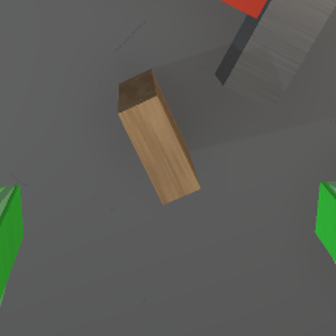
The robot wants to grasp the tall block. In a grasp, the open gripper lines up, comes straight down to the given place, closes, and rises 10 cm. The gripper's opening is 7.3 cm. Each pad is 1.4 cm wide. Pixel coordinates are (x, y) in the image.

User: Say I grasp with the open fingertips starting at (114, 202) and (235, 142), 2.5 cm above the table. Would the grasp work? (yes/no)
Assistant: yes
